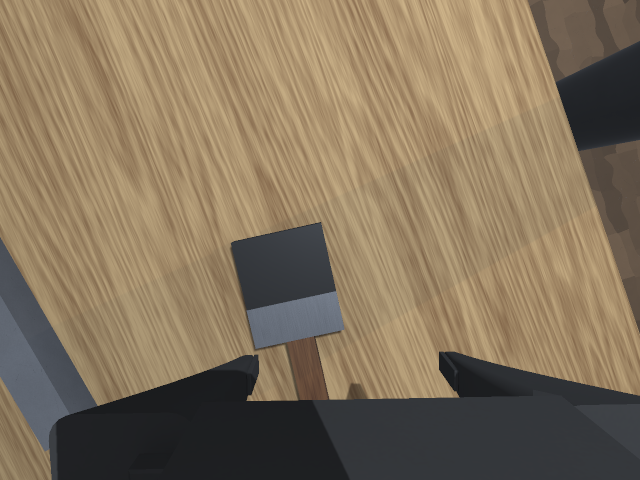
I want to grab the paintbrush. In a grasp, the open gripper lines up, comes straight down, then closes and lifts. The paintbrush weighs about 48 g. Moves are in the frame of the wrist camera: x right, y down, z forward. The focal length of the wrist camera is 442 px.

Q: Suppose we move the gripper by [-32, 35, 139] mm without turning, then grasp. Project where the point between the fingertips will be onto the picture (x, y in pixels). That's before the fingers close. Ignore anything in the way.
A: [287, 356]

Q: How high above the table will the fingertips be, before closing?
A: 5 mm

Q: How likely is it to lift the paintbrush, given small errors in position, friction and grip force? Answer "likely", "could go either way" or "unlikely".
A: likely

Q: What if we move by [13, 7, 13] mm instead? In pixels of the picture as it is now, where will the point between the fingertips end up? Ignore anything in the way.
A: [380, 371]

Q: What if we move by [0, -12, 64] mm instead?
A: [340, 303]

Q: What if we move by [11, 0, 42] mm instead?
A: [366, 336]

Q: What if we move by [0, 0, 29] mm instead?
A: [344, 343]
